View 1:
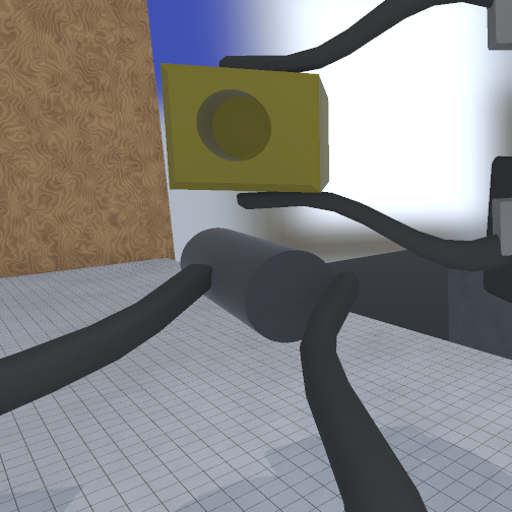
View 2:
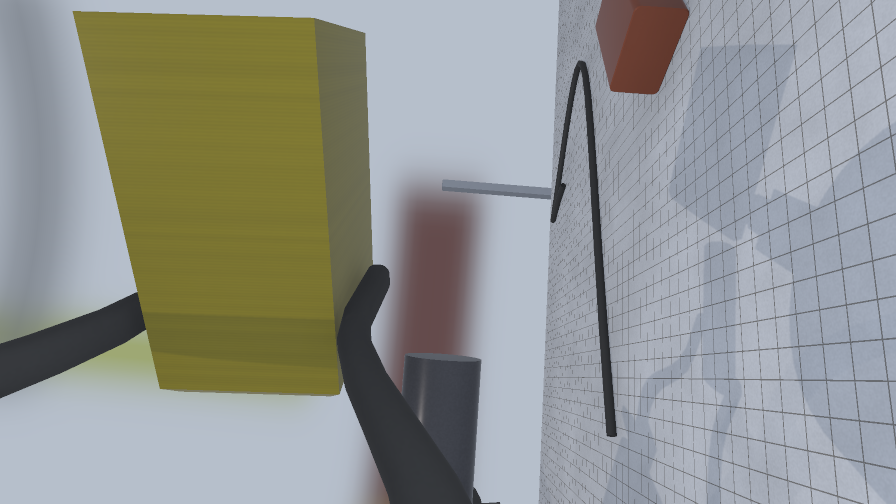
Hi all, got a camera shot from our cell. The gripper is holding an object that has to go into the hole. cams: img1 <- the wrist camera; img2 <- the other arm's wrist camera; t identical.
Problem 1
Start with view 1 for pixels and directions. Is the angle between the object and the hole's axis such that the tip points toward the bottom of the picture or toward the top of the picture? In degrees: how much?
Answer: down, 1 degree
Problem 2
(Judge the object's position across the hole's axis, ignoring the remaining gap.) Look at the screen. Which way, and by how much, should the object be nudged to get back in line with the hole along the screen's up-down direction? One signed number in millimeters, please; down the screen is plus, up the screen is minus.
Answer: -34.0 mm
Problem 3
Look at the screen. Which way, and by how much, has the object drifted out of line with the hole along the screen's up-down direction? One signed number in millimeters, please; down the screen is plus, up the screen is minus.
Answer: +34.0 mm
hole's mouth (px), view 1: (234,125)
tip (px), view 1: (218,261)
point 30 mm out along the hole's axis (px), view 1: (200,117)
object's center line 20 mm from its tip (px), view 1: (244,273)
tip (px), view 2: (443,356)
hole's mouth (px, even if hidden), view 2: (283,337)
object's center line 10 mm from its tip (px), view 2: (439,402)
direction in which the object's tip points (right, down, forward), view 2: [0.07, -0.99, 0.13]
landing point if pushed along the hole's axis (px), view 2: (443,332)
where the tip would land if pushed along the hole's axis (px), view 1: (224,256)
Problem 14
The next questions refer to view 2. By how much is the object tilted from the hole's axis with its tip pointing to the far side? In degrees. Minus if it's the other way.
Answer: 28
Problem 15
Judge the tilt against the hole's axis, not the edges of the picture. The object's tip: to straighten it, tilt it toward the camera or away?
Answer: Toward, by 28°.
